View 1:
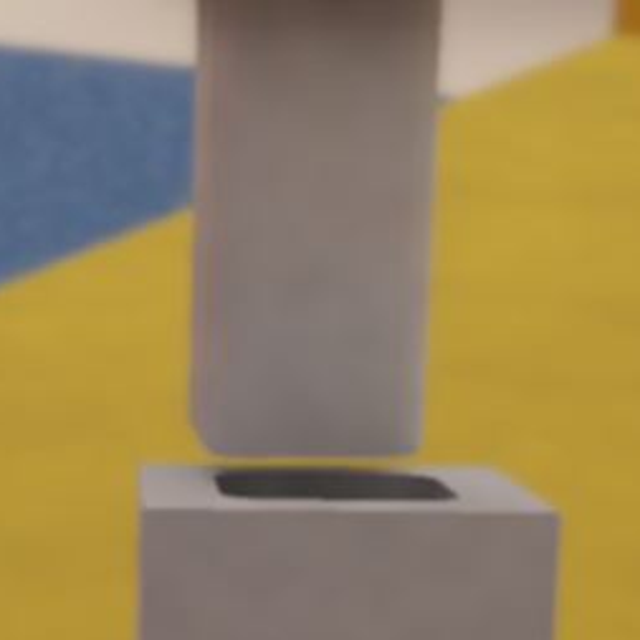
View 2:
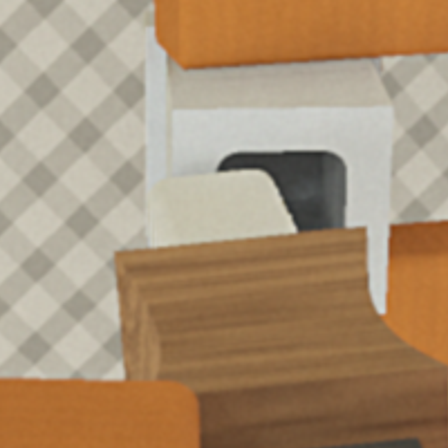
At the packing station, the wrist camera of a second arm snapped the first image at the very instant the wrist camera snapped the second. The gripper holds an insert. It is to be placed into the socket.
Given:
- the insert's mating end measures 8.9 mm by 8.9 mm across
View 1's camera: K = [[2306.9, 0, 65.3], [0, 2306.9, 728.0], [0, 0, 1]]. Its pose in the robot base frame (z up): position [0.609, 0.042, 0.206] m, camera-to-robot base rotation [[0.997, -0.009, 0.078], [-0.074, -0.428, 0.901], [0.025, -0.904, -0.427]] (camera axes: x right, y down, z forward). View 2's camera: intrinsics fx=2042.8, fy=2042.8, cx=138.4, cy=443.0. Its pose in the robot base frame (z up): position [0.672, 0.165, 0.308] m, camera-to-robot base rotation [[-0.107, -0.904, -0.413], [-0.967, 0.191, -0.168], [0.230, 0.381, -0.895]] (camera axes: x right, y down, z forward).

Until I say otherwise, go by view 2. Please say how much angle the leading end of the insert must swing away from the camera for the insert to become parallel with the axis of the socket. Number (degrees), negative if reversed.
1
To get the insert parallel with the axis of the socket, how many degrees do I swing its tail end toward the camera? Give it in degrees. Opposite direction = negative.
1
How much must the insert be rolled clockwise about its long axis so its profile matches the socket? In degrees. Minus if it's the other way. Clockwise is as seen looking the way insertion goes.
4
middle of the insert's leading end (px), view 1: (301, 440)
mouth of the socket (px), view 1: (332, 486)
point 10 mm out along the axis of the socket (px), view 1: (340, 229)
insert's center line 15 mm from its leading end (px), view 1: (313, 67)
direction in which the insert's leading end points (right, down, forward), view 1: [0.00, 0.96, 0.29]
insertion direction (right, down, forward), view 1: [-0.01, 0.98, 0.22]
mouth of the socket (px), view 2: (280, 214)
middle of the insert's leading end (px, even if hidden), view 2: (212, 233)
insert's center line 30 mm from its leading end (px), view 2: (275, 402)
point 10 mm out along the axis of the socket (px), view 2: (292, 261)
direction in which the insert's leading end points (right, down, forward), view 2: [-0.09, -0.41, 0.91]
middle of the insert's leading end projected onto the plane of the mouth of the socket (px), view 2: (211, 227)
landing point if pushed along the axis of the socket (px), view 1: (300, 472)
